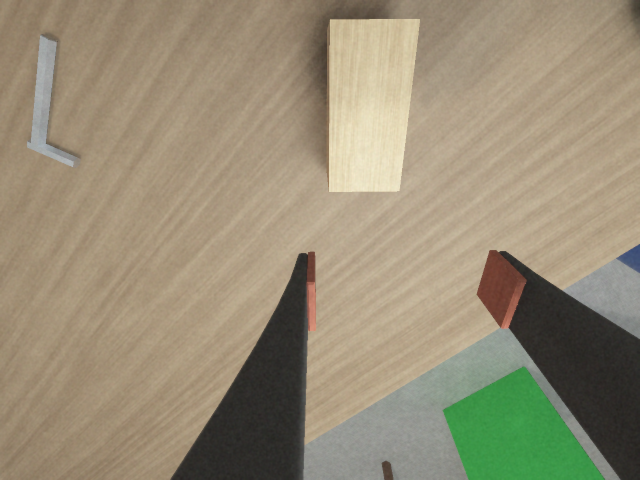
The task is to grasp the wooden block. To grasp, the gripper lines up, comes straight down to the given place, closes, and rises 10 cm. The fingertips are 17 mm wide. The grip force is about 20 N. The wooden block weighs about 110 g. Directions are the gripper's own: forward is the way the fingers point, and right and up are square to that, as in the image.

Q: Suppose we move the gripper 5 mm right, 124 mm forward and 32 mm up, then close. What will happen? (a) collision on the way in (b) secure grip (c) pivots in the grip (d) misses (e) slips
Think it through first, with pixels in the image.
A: Open fingertips: [323, 113] and [407, 112]
Their height above the table: 33 mm
Way in: clear.
The fingers overlap it by 15 mm from their tips.
Width at the pads: 44 mm
Once gripped, the pads press on it head-on.
Weight: about 110 g
Center of mass: [363, 111], 1 mm horizontally from the middle of where it's gripped
The pads can hold that.
Answer: b

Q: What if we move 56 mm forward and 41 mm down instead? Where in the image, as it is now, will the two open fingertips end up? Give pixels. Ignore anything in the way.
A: [316, 276] and [412, 275]

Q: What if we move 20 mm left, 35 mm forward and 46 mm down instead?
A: [274, 312] and [381, 311]

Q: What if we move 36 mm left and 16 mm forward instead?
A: [211, 249] and [357, 248]

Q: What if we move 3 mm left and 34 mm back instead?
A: [299, 368] and [541, 364]
